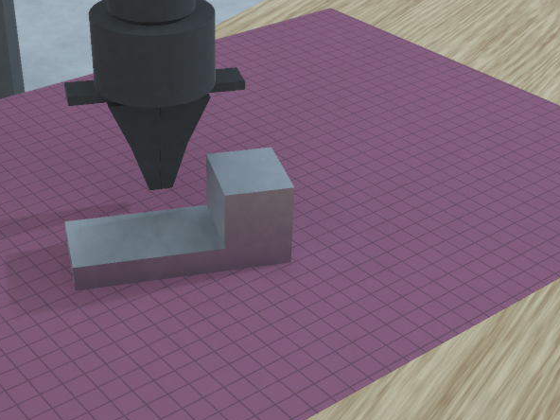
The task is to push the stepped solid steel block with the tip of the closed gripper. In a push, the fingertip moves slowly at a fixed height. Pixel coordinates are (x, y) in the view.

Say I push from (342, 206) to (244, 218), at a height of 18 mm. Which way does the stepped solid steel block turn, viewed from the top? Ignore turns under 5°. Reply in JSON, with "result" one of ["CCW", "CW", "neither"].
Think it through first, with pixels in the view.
In the view, it goes mostly left.
The center of mass is at (206, 223).
The push's line passes through the center of mass.
Pushing left, through the center of mass, slides it with almost no turn.
Answer: {"result": "neither"}
